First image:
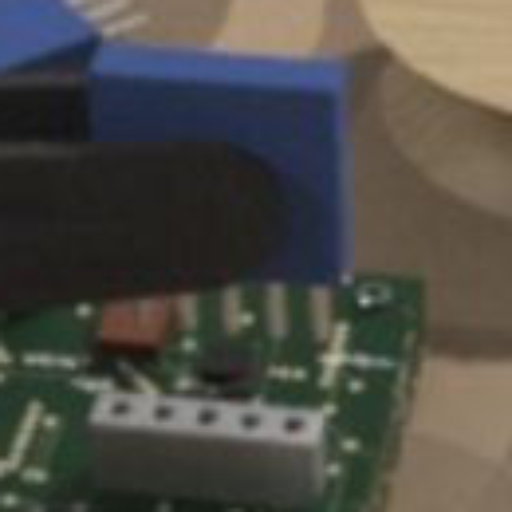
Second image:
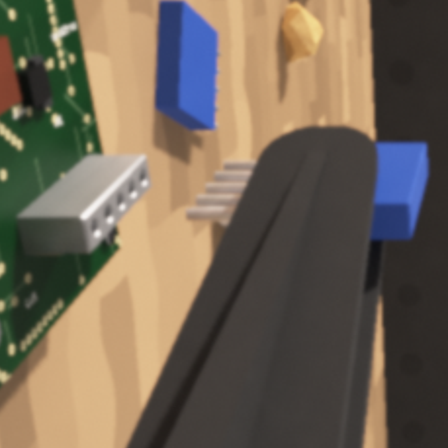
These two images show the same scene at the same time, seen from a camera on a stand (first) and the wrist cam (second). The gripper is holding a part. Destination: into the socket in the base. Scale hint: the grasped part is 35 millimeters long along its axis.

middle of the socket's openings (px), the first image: (205, 416)
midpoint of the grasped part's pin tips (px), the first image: (232, 328)
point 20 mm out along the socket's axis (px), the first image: (195, 277)
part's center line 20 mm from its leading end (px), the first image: (223, 182)
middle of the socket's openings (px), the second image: (121, 200)
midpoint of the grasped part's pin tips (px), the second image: (207, 188)
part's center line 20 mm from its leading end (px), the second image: (329, 188)
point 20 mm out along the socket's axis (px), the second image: (245, 200)
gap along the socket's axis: 12.8 mm
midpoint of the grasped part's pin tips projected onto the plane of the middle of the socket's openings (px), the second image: (128, 189)
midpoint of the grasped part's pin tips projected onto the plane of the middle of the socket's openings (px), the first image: (237, 416)
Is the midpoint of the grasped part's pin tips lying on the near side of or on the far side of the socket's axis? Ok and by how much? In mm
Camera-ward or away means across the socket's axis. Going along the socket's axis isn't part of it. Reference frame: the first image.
0.4 mm to the near side
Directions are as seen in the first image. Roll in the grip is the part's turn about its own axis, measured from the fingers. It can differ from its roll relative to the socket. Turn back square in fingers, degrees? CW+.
-14°
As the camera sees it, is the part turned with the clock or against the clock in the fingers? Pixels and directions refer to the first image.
with
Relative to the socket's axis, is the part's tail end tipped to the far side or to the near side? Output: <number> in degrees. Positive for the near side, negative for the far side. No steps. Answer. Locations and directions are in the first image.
0
